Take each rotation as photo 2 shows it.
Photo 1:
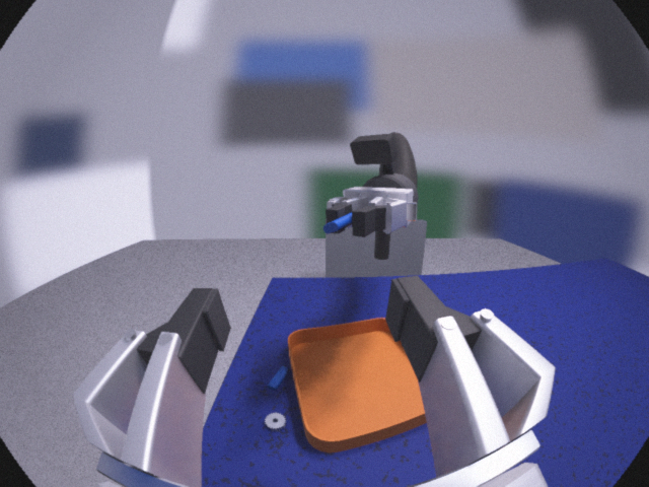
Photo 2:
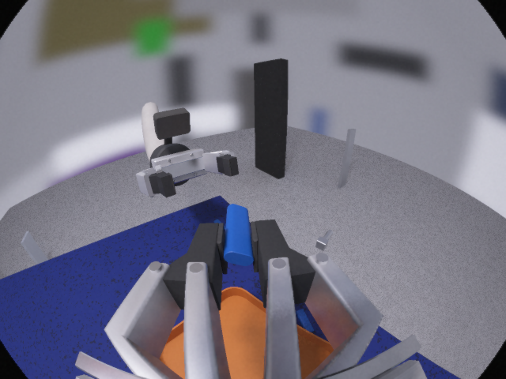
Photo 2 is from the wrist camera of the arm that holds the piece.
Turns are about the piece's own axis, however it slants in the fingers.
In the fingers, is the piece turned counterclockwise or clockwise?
clockwise
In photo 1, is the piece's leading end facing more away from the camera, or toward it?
toward
